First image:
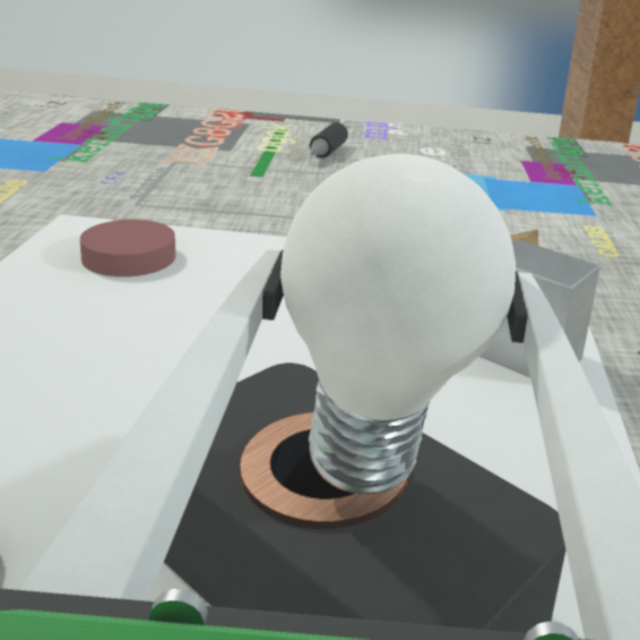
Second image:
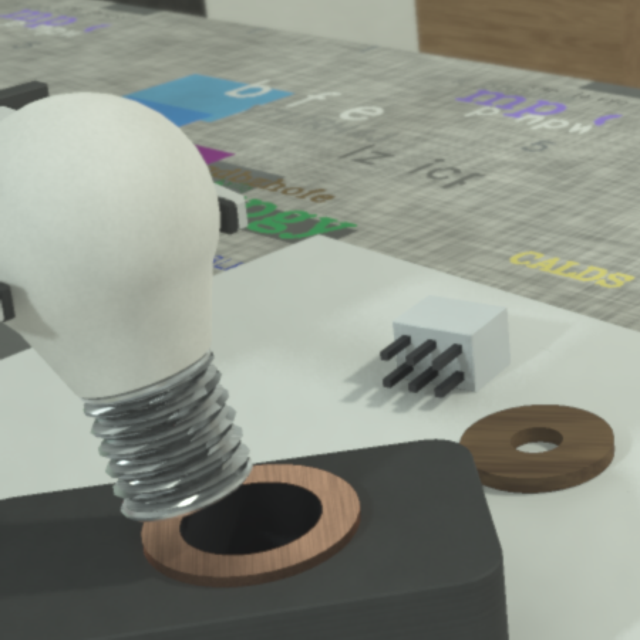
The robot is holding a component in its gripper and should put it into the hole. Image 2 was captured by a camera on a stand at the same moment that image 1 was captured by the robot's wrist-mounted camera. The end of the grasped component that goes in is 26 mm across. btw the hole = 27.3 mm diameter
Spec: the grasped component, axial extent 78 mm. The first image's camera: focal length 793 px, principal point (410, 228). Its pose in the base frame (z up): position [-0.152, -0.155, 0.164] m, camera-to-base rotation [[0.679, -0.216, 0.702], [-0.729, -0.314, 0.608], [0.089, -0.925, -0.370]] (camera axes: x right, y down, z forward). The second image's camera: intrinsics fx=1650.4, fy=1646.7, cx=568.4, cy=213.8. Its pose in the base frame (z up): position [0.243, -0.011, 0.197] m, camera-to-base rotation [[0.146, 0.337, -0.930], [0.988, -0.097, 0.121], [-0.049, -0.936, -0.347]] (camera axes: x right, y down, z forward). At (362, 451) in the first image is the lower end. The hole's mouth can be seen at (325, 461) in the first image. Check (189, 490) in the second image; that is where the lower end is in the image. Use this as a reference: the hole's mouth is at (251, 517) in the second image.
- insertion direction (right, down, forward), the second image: [0.05, 0.94, 0.35]
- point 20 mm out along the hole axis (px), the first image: (329, 392)
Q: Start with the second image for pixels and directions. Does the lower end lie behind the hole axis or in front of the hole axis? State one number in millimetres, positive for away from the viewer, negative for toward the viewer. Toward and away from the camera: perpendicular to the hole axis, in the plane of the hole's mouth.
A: -1
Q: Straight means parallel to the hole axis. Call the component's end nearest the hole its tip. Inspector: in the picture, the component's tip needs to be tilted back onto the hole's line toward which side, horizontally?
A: Left
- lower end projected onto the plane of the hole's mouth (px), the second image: (195, 528)
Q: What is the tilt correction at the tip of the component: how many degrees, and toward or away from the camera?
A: 8° away from the camera
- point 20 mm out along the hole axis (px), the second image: (239, 424)
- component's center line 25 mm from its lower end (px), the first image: (377, 377)
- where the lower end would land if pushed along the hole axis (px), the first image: (359, 479)
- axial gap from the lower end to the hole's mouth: 8 mm
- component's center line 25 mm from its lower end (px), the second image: (144, 370)
